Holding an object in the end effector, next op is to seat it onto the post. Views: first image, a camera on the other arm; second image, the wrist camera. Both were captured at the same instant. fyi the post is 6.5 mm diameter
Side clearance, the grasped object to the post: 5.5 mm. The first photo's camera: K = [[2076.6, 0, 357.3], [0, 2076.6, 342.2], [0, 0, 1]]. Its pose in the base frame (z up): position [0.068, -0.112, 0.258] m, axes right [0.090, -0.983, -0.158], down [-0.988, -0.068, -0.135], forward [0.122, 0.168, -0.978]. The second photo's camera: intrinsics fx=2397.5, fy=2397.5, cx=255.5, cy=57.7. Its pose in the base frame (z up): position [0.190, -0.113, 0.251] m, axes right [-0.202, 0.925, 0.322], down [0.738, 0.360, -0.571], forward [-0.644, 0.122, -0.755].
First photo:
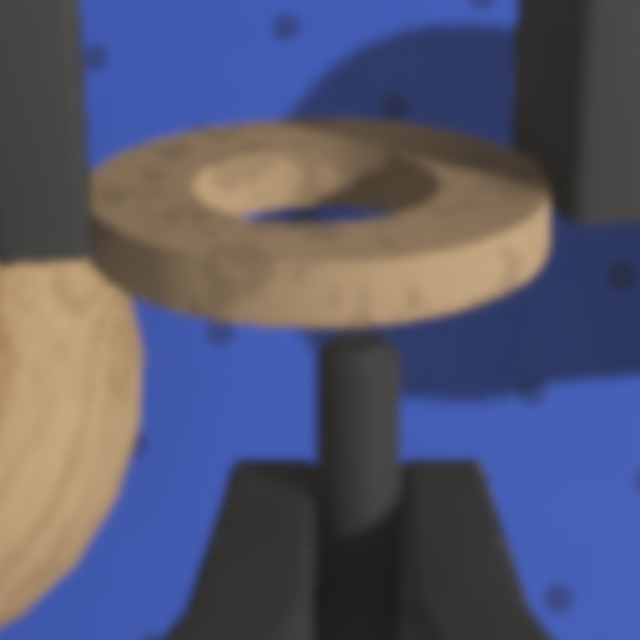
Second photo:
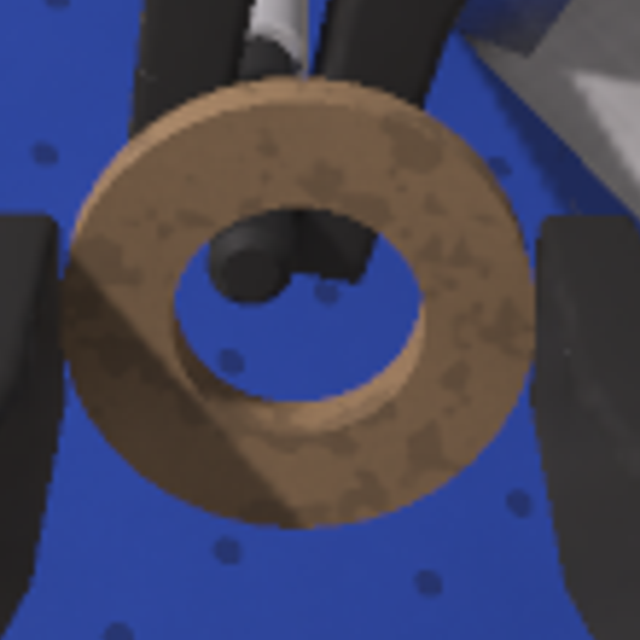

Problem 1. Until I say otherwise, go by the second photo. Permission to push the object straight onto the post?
Yes. It's lined up and straight, so push it straight on.
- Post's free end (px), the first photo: (357, 340)
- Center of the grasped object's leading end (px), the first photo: (317, 244)
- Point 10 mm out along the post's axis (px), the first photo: (357, 213)
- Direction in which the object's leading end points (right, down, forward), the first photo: [0.00, 0.93, 0.38]
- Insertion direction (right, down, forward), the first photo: [0.00, 0.93, 0.38]
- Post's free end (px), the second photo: (250, 273)
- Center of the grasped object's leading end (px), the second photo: (297, 292)
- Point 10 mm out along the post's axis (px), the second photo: (247, 336)
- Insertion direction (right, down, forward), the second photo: [0.02, -0.36, 0.93]
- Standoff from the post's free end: 8.8 mm
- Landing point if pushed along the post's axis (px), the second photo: (297, 238)
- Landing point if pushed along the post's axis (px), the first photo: (318, 359)

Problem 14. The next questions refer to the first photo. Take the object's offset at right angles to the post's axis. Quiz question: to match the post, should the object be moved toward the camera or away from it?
Away from it

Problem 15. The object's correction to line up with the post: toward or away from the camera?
Away
